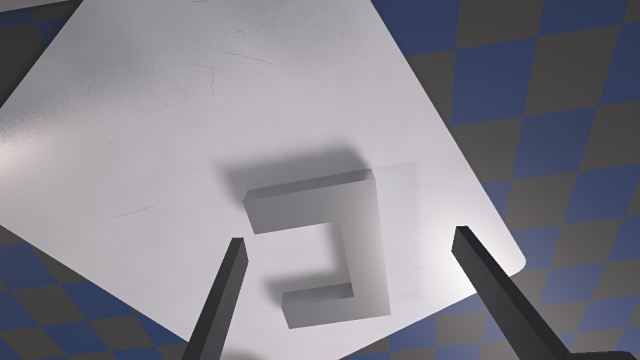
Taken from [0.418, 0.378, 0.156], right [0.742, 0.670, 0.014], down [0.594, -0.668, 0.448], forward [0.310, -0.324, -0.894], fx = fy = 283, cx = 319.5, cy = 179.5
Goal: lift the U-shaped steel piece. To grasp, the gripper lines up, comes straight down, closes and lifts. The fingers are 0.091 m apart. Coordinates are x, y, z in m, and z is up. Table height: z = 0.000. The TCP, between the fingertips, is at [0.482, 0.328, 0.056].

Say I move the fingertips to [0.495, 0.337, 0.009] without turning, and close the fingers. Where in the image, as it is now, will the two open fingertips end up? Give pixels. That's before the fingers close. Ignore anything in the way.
[290, 196] and [443, 188]

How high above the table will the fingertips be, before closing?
0.009 m

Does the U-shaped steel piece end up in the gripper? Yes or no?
No

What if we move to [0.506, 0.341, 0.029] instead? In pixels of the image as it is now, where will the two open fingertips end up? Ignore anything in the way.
[307, 221] and [476, 213]

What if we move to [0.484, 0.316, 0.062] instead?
[231, 272] and [437, 262]

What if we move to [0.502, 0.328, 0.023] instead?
[287, 227] and [447, 218]

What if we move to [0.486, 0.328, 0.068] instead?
[248, 270] and [469, 259]
